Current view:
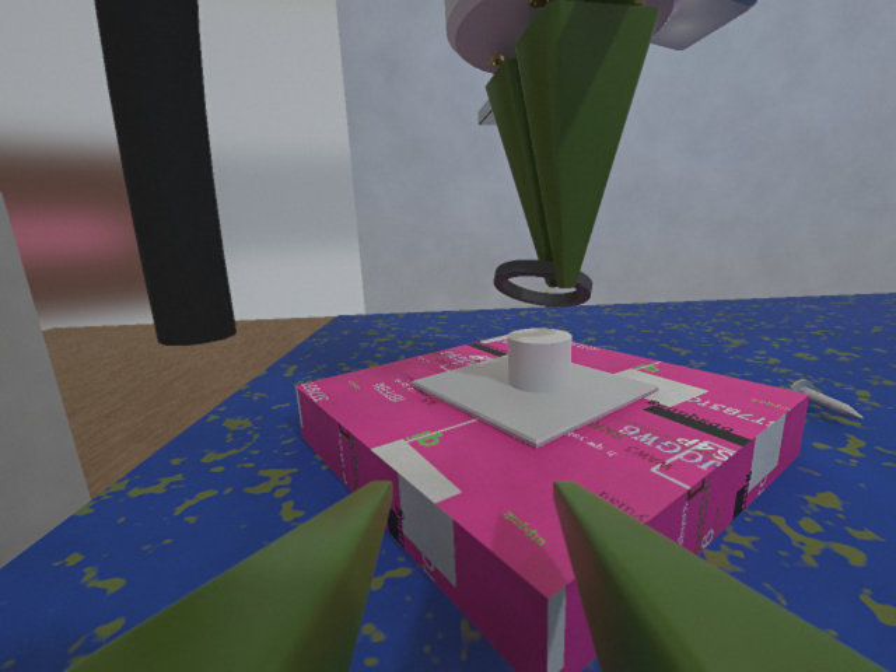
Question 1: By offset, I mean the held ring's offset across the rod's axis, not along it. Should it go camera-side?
No.
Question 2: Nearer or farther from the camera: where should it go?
farther
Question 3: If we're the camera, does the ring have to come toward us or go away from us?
away from us
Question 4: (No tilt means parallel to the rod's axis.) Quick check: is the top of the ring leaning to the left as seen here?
No.
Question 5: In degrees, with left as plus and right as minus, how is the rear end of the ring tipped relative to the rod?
-9°
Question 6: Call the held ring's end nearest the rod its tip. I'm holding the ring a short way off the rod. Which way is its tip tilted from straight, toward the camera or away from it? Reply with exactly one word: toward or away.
toward
